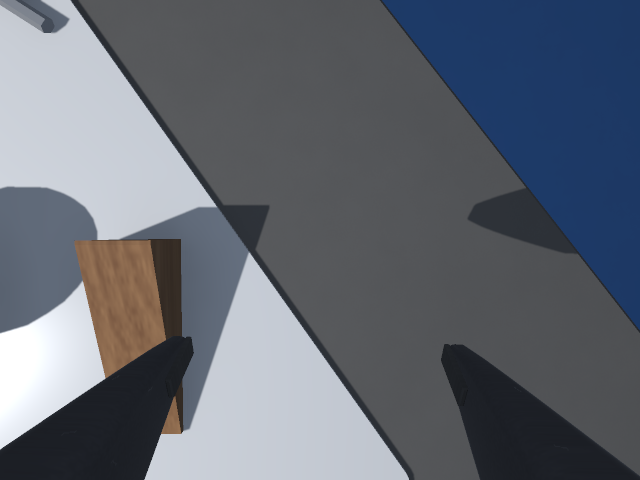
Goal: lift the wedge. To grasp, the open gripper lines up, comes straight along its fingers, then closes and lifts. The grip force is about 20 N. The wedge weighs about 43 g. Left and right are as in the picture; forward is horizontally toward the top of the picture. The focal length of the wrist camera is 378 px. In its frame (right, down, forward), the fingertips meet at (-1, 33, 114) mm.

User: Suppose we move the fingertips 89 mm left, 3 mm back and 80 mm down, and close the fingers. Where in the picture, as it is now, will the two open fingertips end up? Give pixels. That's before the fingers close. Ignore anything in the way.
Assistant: (73, 304) and (219, 308)

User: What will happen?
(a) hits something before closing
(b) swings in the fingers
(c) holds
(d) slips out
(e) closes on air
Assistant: c
